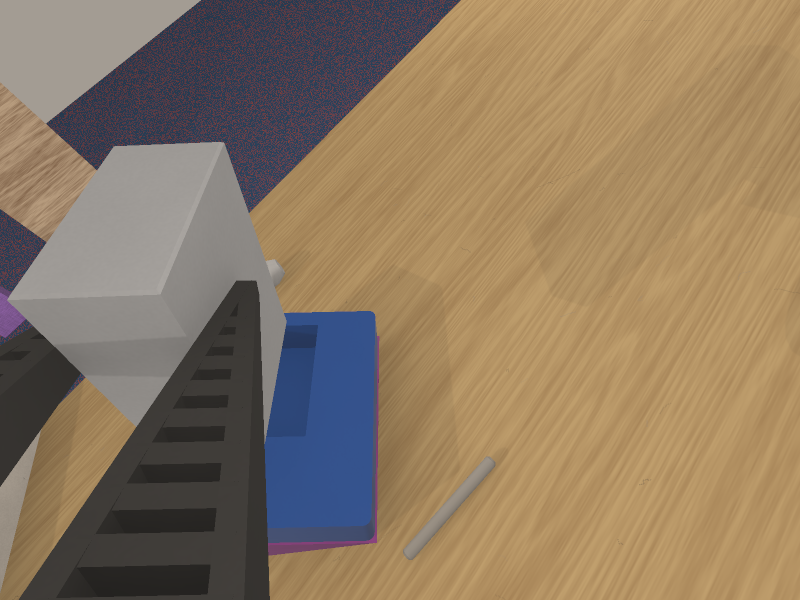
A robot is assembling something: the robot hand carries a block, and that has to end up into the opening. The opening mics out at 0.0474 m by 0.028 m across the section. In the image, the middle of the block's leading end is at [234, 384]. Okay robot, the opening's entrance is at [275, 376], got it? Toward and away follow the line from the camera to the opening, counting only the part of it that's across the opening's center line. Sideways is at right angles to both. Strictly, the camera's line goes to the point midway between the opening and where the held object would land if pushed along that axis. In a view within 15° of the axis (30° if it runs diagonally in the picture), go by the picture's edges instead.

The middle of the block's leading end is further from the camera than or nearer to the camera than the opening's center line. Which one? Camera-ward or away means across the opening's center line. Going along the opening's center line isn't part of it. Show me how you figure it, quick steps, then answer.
Leading end at [234, 384], opening at [275, 376]
Gap along the axis ≈ 37.1 mm
Pushed straight in, it lands at [265, 437]
Its miss has a component of 48.8 px nearer to the camera
Scale that way ≈ 2.39 px/mm
Offset = 48.8 / 2.39 = 20.4 mm
Answer: nearer

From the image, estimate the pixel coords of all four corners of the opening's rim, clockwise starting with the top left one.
[249, 326], [318, 324], [305, 436], [224, 438]

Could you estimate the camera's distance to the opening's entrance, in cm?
18.6 cm

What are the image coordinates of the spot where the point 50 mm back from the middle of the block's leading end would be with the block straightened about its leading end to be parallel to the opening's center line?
[163, 261]
